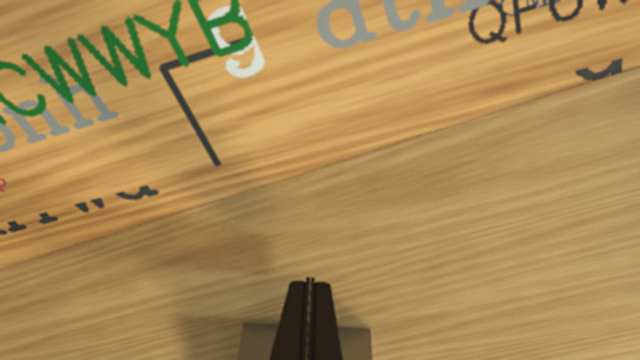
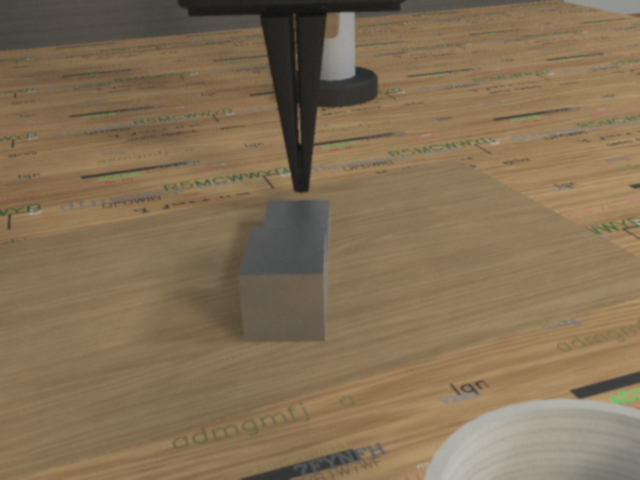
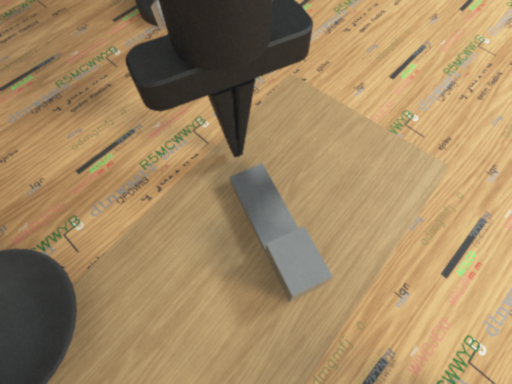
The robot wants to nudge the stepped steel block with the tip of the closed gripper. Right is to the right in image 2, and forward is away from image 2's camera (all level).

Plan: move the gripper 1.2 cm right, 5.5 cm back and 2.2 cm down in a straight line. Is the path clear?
No
